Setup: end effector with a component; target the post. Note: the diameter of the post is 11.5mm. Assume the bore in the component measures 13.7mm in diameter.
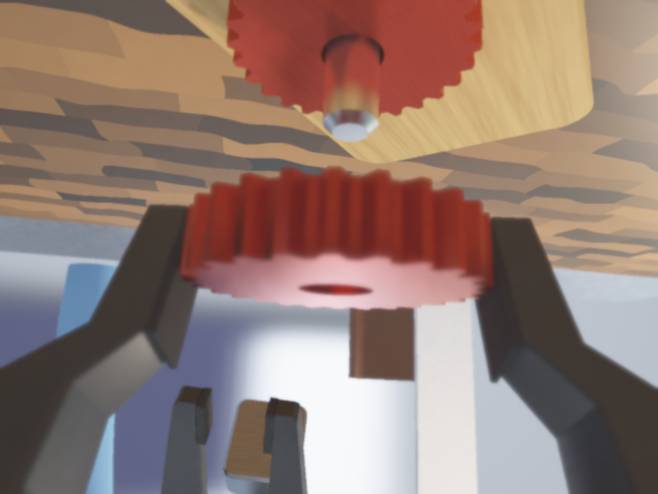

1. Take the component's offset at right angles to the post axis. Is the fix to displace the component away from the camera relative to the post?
Yes
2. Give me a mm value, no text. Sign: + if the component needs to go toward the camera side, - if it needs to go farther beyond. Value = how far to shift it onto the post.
-4
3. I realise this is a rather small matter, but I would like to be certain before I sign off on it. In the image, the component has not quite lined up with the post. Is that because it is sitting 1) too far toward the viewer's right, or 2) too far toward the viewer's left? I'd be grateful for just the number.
2
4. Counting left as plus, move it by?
-2 mm
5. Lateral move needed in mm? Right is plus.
2 mm
